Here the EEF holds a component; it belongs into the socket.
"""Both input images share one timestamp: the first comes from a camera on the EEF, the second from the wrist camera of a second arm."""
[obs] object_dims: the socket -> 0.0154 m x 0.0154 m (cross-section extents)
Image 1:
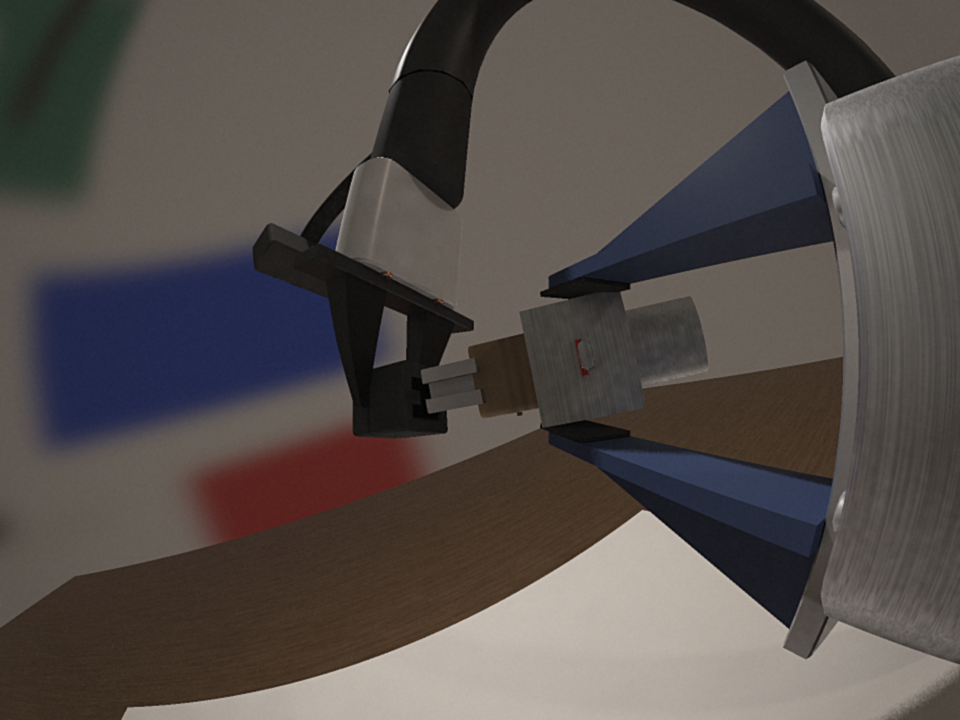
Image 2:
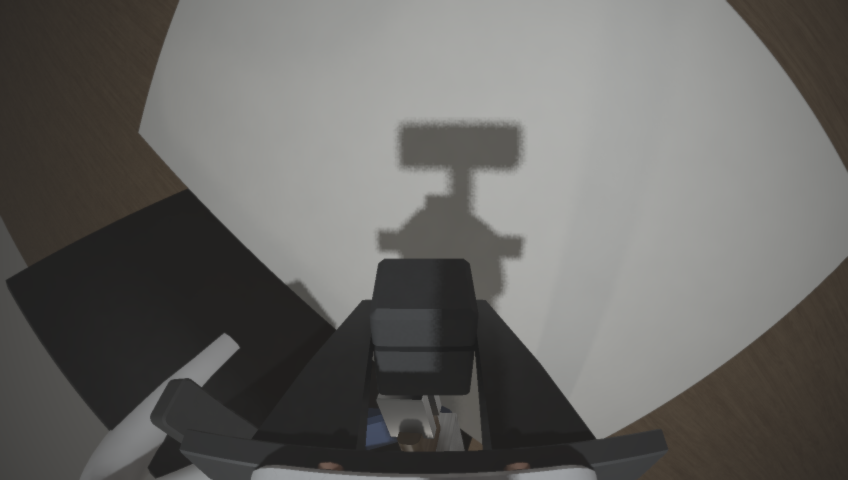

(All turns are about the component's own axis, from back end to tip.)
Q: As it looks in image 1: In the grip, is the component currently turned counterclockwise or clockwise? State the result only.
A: clockwise
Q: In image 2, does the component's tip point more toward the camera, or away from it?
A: toward
